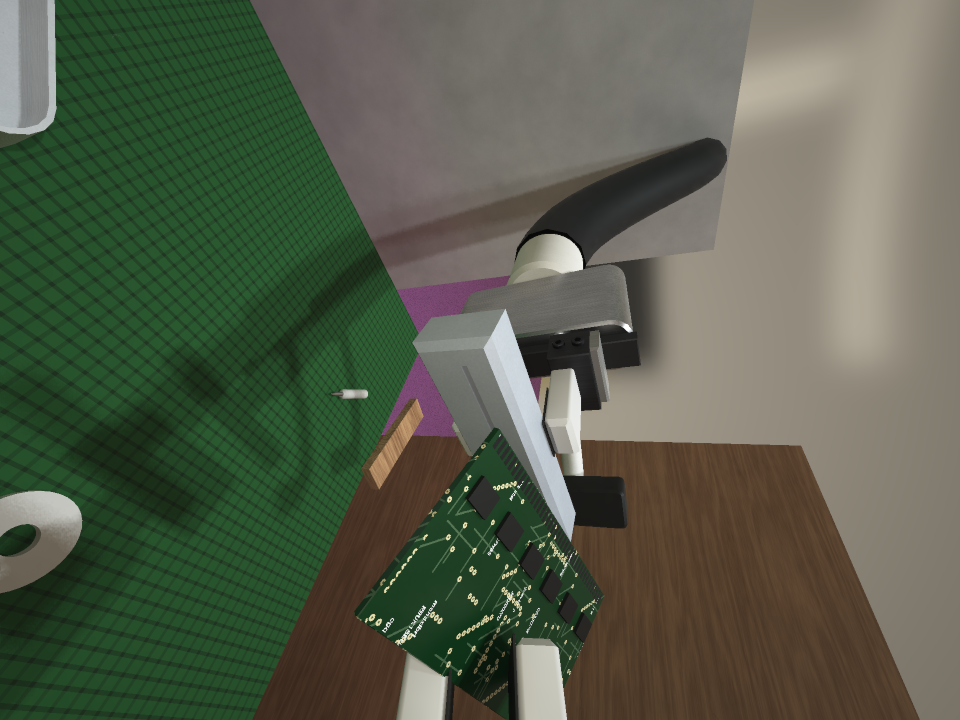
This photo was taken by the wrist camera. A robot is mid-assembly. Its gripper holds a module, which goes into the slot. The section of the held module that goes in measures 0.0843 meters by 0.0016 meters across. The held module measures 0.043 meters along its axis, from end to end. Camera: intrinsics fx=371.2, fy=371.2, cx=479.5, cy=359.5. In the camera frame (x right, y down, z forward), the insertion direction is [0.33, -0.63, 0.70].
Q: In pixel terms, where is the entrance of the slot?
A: [505, 457]
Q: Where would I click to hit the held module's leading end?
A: [560, 527]
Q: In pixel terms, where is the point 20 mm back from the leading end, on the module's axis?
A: [522, 595]
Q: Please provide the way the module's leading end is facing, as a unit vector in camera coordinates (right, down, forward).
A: [0.58, -0.65, 0.48]
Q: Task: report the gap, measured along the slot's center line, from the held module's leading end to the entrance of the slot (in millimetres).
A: 23
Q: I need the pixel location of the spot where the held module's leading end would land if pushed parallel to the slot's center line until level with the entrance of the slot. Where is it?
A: [573, 460]
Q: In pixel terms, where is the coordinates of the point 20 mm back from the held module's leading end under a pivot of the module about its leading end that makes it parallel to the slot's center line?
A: [545, 605]
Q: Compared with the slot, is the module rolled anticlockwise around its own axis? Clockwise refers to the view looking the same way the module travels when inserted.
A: yes
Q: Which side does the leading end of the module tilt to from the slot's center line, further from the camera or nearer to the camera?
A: nearer
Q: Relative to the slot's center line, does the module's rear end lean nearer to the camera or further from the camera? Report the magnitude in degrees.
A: 10.4° further
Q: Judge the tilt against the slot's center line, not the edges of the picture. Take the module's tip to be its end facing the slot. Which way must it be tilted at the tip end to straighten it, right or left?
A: left
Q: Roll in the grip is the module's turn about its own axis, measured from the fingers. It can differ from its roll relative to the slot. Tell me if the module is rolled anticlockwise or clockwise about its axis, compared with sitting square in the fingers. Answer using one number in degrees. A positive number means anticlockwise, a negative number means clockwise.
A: 33.4
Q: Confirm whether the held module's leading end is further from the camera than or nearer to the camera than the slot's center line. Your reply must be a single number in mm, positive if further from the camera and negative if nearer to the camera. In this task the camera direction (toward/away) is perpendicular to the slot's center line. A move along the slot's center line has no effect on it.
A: -11
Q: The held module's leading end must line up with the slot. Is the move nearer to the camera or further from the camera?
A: further
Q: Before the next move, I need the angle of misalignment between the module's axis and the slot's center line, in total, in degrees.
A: 19.1
